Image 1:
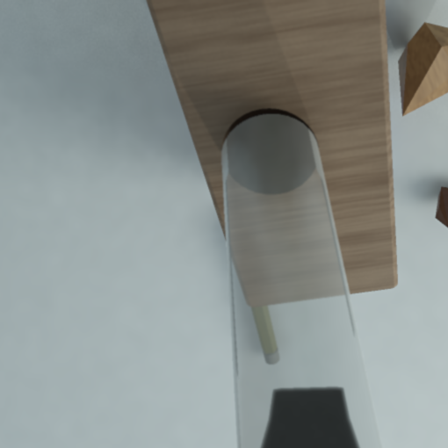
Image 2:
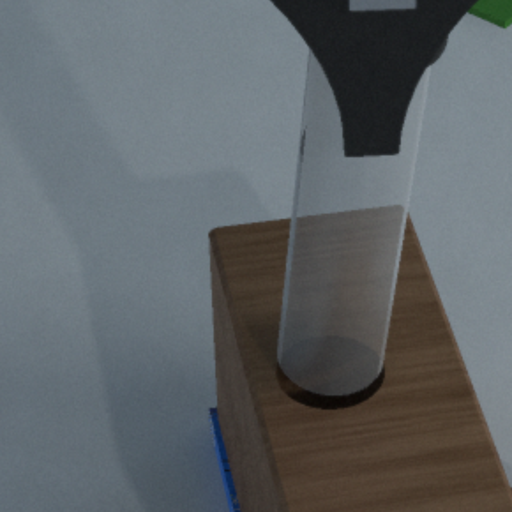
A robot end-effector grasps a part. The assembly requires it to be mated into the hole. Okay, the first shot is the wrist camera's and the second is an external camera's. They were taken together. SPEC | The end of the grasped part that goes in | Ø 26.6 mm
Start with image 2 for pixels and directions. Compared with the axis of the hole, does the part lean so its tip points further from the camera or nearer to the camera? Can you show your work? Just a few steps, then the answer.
Tip at (330, 357)
50 mm back along its center line: (348, 216)
If it were straight, that would be at (329, 200)
The difference has a component of 14.4 px nearer to the camera
At about 2.68 px/mm, that's 14.4 / 2.68 = 5.4 mm
Its back end leans asin(5.4 / 50) = 6° that way, so its tip points further from the camera
Final answer: further

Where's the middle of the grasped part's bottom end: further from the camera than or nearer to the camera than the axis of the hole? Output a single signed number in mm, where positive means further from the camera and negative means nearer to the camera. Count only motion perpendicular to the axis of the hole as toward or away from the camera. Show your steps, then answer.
Image 2: tip at (330, 357), hole at (330, 371)
Image 1: tip at (270, 154), hole at (270, 154)
Let g be the gap along the axis, d the offset away from image 2's camera, and s the offset to the right in image 2
s ≈ -0.1 mm
In image 2 it looks 3.5 mm out along the axis: 0.73 g + 0.68 d = 3.5
In image 1 it looks 0.1 mm out along the axis: 0.52 g - 0.86 d = 0.1
Solving: g = 3.1 mm, d = 1.8 mm
Final answer: 1.8

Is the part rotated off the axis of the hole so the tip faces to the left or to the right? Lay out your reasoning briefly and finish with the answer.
Tip at (330, 357)
50 mm back along its center line: (348, 216)
If it were straight, that would be at (329, 200)
The difference has a component of 19.0 px to the right
At about 4.3 px/mm, that's 19.0 / 4.3 = 4.4 mm
Its back end leans asin(4.4 / 50) = 5° that way, so its tip points to the left
Final answer: left

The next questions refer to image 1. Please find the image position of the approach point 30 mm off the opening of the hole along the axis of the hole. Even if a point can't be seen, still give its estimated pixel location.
(270, 219)

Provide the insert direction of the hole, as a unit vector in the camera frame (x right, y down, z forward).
[-0.04, -0.73, 0.68]

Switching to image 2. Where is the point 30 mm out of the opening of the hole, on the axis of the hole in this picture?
(330, 280)

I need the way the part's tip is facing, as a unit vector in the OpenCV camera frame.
[-0.15, 0.66, 0.74]

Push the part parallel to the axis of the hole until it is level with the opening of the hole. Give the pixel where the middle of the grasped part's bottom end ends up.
(330, 366)

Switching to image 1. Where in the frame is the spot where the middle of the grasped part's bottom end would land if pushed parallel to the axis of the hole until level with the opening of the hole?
(270, 148)
